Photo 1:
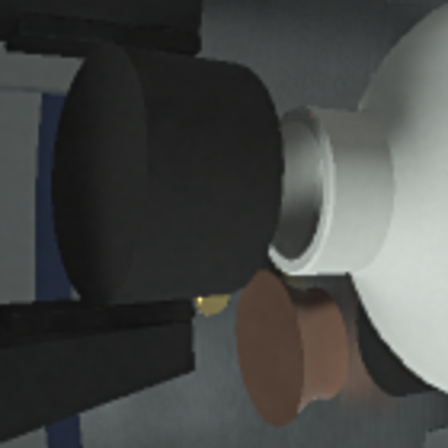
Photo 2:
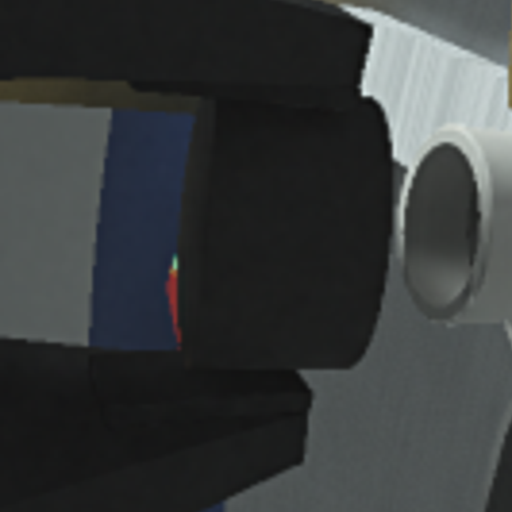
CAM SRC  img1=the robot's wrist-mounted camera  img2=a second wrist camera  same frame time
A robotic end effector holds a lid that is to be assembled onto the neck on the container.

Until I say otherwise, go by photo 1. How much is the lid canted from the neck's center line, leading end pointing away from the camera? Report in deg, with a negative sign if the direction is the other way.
+9
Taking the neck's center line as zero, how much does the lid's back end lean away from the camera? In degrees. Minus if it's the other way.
-9
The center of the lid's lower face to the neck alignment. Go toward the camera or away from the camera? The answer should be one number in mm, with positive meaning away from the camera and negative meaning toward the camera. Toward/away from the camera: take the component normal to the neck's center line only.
+0.3
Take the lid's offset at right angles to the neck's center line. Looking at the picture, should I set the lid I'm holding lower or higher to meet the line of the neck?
lower
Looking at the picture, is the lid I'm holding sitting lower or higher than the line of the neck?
higher
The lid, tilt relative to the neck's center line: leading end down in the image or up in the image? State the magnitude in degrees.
Down, 1°
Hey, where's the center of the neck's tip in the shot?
(290, 190)
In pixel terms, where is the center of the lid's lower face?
(220, 178)
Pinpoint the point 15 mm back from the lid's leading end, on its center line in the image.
(116, 175)
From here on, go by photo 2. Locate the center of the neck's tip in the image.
(439, 224)
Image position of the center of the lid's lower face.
(353, 232)
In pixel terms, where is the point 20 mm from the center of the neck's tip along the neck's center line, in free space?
(276, 219)
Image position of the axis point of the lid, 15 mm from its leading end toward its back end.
(220, 222)
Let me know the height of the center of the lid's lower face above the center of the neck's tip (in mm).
10.5 mm
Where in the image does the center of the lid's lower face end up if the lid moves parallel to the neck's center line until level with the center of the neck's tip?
(435, 234)
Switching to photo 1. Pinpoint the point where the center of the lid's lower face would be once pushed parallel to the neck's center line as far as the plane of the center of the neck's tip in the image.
(291, 180)
